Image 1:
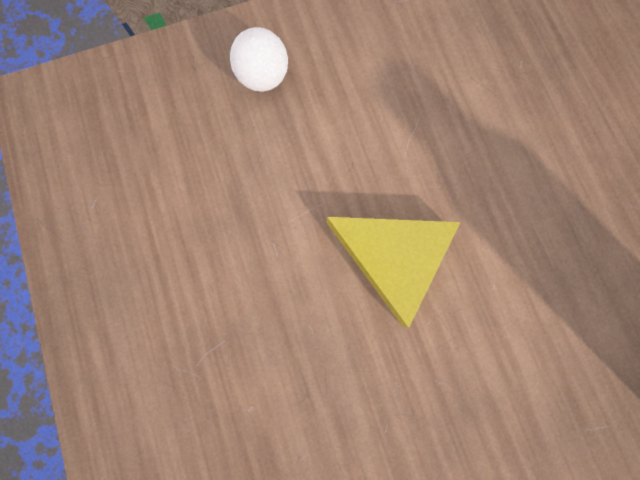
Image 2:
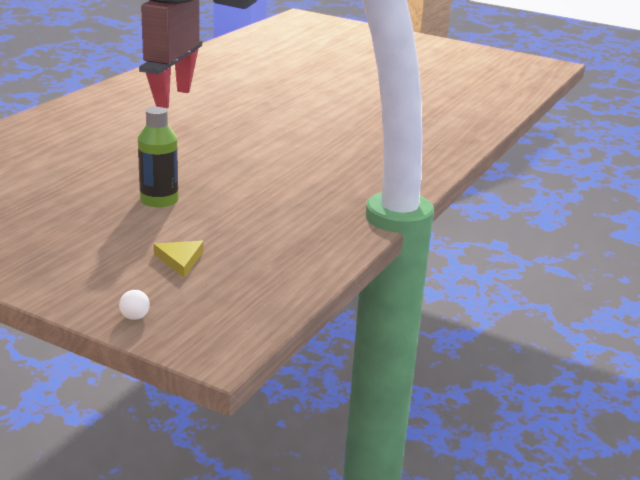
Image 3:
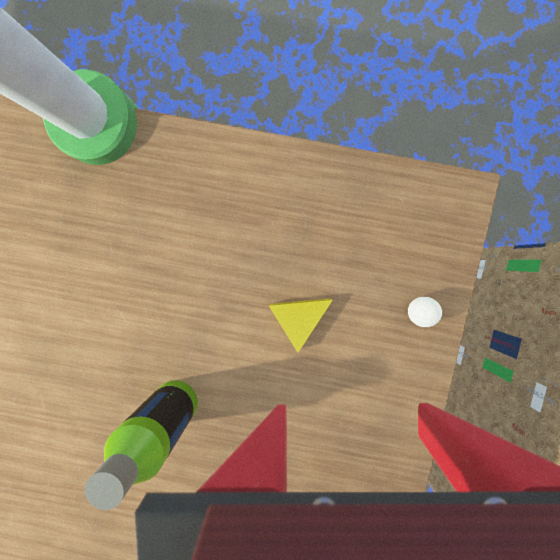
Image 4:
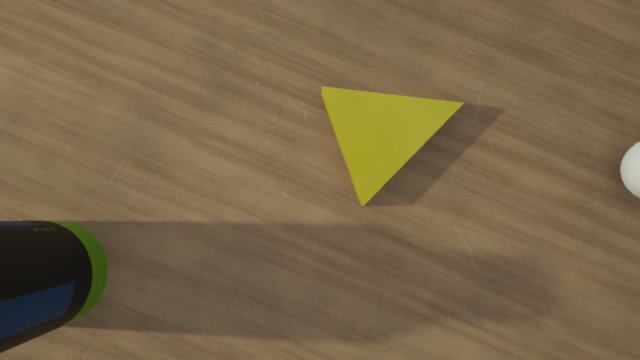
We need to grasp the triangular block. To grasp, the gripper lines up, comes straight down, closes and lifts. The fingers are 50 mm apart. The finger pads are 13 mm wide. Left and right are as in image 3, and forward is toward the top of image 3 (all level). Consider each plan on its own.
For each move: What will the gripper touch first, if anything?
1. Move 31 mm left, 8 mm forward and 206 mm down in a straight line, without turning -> The triangular block
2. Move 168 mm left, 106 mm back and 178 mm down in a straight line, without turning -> The bottle
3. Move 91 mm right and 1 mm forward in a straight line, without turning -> Nothing
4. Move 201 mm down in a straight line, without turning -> The triangular block
